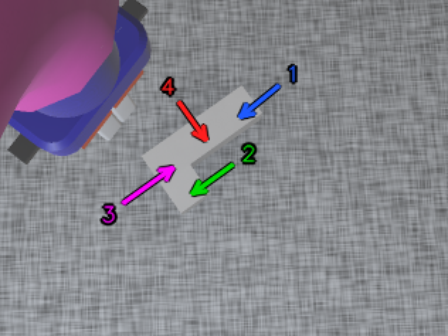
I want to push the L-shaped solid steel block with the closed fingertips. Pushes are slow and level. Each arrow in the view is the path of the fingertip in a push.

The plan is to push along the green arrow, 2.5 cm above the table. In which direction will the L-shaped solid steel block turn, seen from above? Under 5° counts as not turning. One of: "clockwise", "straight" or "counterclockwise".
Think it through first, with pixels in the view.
The push goes from [232, 165] to [193, 193].
In the view, it goes mostly left.
The center of mass is at [199, 148].
The push's line passes below the center of mass.
Pushing left, below the center of mass, turns it clockwise.
Answer: clockwise
